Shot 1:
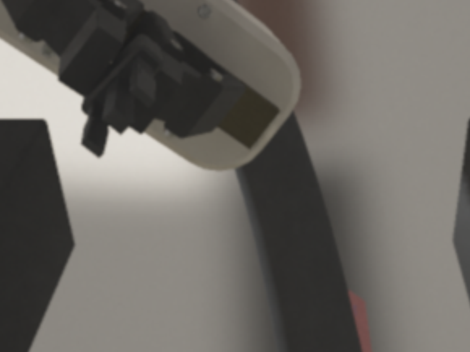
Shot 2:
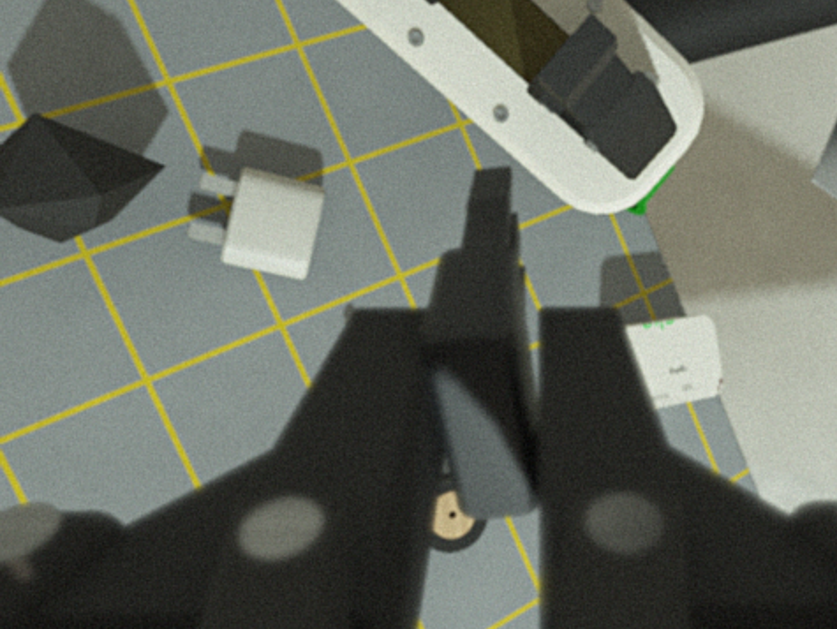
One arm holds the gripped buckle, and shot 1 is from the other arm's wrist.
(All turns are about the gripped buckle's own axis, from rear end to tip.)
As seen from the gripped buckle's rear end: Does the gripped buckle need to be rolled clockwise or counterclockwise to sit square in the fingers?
Clockwise
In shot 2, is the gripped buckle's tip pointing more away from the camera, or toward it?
Away
